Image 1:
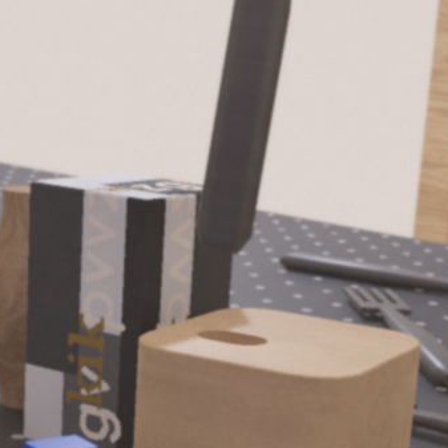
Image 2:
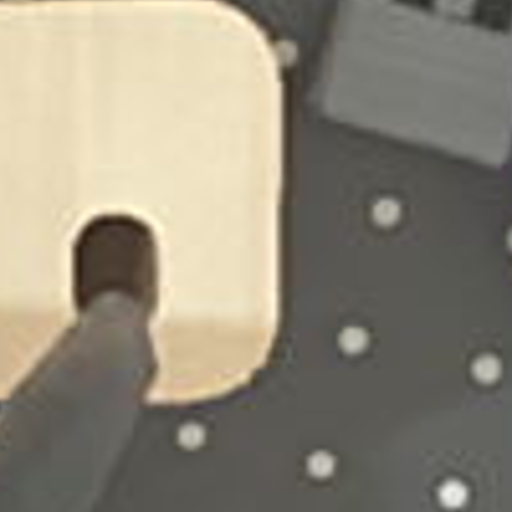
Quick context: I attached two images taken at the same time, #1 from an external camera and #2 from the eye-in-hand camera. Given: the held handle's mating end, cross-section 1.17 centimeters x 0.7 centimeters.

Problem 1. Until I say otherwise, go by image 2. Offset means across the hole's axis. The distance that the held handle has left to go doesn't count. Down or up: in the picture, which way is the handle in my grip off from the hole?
down

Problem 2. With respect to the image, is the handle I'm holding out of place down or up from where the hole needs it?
down

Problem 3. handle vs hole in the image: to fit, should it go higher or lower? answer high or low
high

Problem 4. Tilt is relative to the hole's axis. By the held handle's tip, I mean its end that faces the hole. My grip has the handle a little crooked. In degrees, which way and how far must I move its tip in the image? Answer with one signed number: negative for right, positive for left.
11°

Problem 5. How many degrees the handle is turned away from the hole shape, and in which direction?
13° counterclockwise
